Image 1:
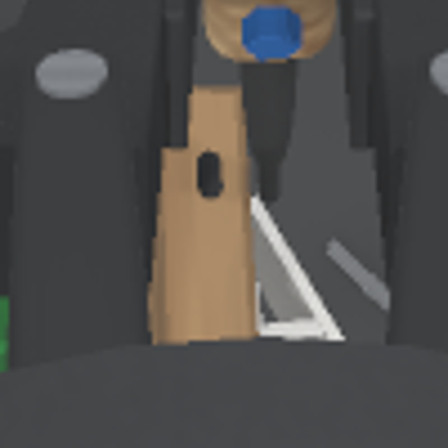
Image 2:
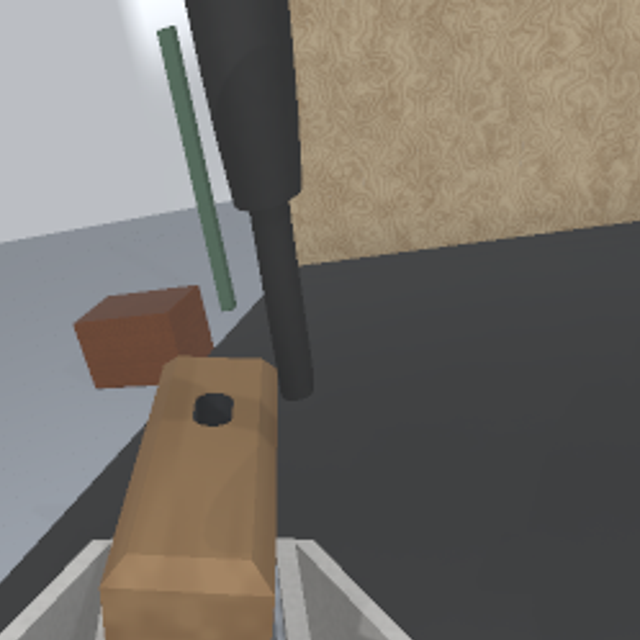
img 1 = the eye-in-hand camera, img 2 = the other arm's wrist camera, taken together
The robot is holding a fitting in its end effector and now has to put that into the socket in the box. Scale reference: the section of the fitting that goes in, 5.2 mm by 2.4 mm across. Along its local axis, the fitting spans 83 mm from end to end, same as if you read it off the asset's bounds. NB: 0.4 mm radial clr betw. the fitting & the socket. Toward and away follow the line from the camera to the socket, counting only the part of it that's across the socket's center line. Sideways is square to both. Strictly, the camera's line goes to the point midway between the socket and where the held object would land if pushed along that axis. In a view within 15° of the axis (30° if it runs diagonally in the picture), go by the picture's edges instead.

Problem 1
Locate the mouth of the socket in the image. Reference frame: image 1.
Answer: (209, 175)
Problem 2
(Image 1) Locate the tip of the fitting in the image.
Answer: (268, 182)
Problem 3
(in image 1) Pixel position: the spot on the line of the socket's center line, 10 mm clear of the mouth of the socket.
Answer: (227, 141)
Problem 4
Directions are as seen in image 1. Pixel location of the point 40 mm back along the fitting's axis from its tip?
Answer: (268, 29)
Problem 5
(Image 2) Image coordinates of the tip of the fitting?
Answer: (297, 385)
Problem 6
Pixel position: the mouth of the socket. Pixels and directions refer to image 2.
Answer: (213, 409)
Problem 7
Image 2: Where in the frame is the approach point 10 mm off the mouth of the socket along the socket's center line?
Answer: (215, 276)
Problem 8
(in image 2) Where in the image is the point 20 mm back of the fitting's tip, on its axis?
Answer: (246, 59)
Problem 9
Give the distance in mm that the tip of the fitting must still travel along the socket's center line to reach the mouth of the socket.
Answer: 3.0 mm
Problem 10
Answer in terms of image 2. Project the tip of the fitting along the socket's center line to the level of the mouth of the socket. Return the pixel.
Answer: (294, 423)
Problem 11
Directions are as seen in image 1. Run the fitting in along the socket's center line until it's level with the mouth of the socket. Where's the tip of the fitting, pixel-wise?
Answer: (262, 192)
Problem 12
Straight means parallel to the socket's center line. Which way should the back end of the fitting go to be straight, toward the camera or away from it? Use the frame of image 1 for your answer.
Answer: Away from the camera, by 7°.
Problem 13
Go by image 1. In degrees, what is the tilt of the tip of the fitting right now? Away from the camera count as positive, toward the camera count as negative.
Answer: +7°
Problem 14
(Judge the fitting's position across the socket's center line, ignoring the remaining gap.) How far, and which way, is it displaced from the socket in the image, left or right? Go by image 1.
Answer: 6.4 mm right
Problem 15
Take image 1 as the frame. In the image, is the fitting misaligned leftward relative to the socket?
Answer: No
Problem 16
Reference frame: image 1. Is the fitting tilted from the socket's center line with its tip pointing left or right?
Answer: Right
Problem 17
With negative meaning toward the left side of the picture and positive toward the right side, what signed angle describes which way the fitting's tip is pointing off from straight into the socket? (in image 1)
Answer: +11°
